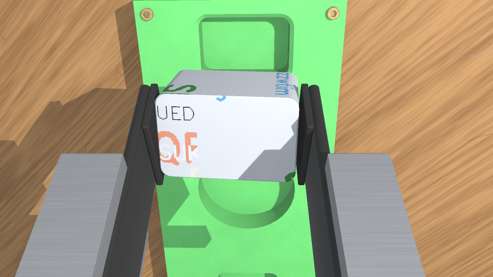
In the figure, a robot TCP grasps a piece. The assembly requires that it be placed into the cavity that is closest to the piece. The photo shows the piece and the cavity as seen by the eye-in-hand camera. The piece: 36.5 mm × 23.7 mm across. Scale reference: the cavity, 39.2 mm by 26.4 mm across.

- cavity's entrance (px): [244, 48]
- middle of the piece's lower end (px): [236, 108]
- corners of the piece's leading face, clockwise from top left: [175, 68], [298, 72], [294, 145], [180, 140]
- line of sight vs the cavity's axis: 15 degrees
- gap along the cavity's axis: 63.3 mm
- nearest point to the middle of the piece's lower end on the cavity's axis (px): [236, 104]
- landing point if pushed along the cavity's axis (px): [244, 51]
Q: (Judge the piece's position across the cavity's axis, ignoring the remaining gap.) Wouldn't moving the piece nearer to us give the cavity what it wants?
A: Yes
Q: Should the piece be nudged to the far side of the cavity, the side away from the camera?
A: No
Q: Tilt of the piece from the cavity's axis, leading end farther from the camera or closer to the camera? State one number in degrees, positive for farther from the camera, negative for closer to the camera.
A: 2
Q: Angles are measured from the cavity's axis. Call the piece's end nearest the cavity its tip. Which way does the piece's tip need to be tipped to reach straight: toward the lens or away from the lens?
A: Toward the lens, by 2°.
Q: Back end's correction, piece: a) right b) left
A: a
